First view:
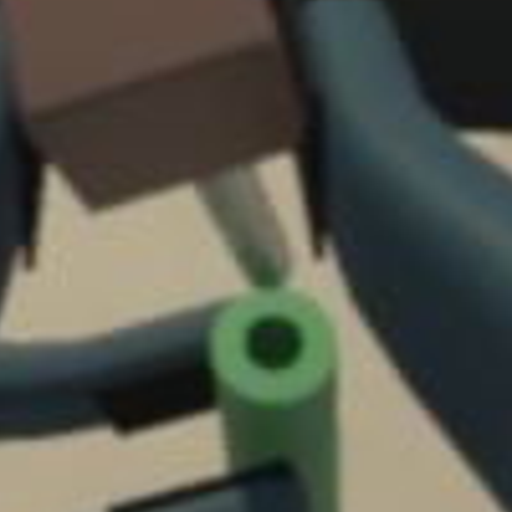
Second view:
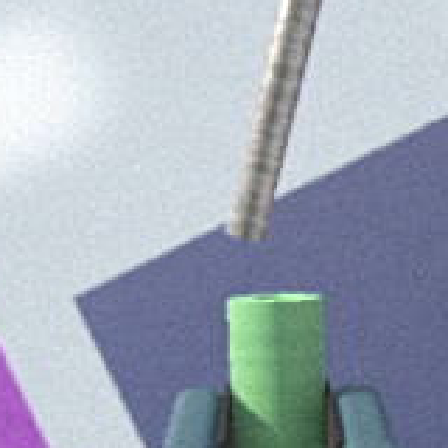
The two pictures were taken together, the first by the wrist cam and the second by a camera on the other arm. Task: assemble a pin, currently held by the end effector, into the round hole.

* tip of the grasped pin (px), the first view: (267, 262)
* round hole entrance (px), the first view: (273, 342)
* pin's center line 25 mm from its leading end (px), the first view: (224, 177)
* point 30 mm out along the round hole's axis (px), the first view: (259, 146)
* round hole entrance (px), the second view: (274, 298)
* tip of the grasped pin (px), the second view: (244, 235)
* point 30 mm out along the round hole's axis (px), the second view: (266, 49)
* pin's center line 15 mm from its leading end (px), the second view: (273, 114)
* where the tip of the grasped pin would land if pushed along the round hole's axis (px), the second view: (246, 298)
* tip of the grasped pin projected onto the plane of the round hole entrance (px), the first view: (271, 308)

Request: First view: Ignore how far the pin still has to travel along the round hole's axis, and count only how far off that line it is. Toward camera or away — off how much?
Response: 3.5 mm away from the camera.

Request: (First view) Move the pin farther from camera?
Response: No

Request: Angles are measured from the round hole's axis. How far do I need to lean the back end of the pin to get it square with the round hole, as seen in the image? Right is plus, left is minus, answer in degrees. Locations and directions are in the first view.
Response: 6°

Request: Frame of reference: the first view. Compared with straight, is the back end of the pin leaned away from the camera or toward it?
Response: Toward the camera

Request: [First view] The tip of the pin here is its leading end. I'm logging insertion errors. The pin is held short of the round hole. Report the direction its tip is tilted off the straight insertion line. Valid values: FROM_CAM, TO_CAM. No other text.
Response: FROM_CAM

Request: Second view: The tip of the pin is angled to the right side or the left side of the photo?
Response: It is angled to the left side.

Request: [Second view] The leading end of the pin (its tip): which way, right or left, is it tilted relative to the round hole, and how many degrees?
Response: Left, 15°

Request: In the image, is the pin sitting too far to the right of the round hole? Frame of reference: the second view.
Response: No

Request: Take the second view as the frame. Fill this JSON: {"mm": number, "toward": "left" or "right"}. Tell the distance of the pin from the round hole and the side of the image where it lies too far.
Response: {"mm": 3.4, "toward": "left"}

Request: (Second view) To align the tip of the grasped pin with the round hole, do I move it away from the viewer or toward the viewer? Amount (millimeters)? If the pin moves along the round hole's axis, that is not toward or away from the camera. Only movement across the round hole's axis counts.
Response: toward, 0.5 mm

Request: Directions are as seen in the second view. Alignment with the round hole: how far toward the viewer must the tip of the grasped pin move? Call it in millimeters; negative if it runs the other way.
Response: +0.5
